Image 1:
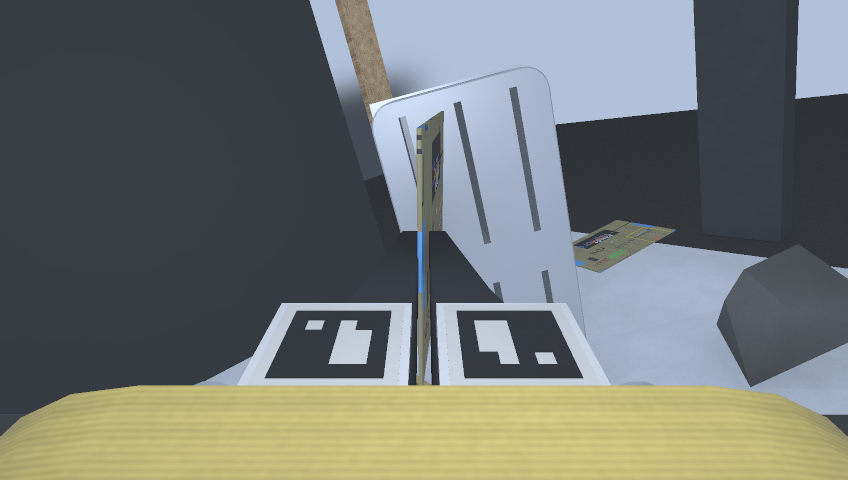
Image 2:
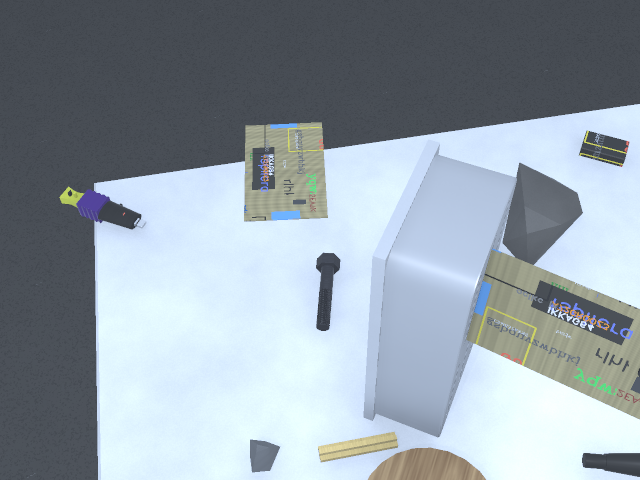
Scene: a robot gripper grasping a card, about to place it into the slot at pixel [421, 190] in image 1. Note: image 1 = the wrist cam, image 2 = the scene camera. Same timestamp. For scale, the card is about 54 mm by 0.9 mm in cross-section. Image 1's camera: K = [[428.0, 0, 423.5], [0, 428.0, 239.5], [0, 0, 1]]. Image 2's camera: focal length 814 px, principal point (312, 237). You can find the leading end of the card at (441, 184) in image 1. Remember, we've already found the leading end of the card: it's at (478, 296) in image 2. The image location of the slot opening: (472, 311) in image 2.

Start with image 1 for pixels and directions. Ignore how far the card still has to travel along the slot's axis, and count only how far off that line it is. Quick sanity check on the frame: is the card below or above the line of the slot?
Above

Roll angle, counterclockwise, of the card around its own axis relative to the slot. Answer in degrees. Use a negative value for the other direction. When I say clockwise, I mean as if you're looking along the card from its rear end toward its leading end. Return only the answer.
-14

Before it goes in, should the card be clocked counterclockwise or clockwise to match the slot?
counterclockwise

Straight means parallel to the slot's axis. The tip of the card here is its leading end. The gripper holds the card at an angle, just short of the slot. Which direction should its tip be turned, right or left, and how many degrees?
Left, 8 degrees

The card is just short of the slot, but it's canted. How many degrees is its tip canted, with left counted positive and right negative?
-8°

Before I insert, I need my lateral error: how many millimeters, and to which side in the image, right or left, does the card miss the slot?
8.0 mm, right
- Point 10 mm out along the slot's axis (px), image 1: (422, 196)
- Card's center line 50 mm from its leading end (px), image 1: (432, 221)
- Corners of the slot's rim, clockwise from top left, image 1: (398, 117), (405, 115), (441, 255), (434, 257)
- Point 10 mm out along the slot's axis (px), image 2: (495, 319)
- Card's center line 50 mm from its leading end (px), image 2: (592, 345)
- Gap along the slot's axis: 0.2 mm
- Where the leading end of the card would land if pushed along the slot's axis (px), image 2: (478, 296)
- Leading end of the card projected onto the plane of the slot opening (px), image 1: (441, 184)
